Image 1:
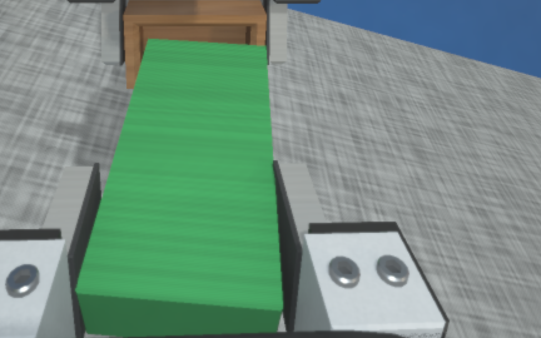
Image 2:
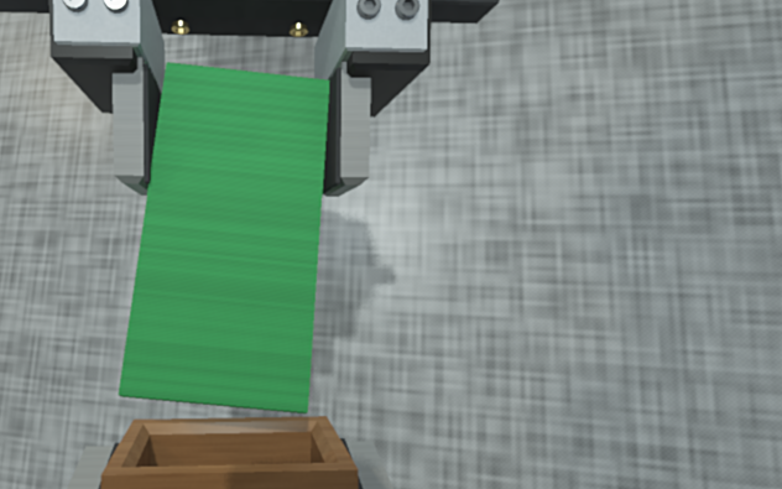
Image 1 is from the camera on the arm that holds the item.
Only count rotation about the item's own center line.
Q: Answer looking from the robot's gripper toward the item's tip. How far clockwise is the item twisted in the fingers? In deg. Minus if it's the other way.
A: 0
